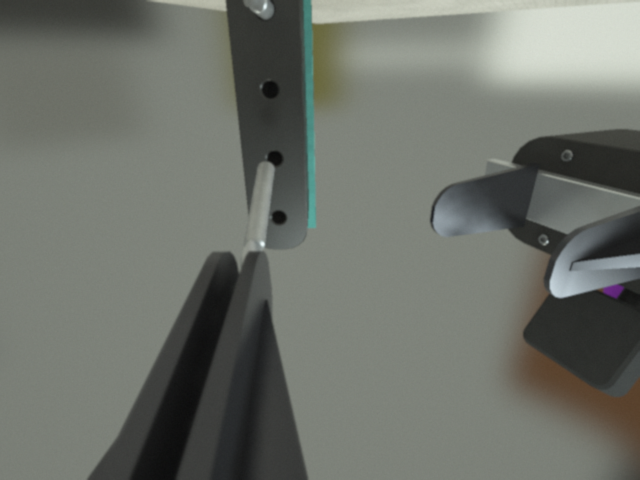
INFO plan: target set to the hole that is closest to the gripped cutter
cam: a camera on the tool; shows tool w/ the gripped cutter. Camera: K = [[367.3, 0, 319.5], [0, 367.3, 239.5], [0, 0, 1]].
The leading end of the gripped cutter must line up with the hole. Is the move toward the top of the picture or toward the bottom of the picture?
Down
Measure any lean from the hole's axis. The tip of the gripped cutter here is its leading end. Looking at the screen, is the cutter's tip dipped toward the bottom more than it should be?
No
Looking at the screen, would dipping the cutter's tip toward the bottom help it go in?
Yes
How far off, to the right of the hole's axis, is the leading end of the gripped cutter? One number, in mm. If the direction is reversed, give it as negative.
-0.5
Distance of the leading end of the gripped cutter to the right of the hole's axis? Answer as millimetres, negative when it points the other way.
-0.5
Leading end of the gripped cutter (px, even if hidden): (266, 167)
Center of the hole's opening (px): (274, 158)
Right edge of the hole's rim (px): (282, 158)
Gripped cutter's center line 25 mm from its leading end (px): (255, 234)
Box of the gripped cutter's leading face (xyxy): [259, 162, 272, 173]
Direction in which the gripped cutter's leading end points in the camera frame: [-0.01, -0.72, 0.70]
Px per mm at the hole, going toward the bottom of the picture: 3.3
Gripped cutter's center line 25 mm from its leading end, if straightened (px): (250, 199)
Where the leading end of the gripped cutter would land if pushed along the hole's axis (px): (272, 154)
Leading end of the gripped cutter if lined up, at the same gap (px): (268, 172)
